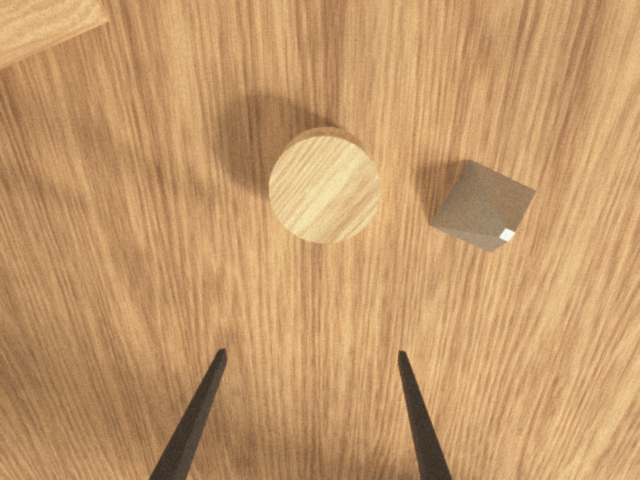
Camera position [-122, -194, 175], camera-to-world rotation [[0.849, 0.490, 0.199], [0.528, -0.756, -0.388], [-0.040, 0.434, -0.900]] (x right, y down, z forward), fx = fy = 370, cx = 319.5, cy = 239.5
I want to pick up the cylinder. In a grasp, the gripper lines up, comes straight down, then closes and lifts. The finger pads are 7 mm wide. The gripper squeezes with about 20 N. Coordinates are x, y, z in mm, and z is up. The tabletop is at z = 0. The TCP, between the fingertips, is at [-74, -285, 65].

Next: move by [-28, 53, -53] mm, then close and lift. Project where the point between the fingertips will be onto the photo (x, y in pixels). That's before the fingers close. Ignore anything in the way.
[327, 168]

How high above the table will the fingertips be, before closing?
11 mm

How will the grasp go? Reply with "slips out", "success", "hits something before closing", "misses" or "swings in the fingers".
success

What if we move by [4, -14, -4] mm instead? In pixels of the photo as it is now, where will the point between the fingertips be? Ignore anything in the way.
[302, 372]

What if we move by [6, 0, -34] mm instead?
[325, 309]

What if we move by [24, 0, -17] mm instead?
[359, 350]

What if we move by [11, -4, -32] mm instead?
[330, 322]

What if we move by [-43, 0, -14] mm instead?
[223, 284]

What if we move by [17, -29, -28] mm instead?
[314, 366]

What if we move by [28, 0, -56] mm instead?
[361, 303]

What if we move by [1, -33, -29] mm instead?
[282, 355]
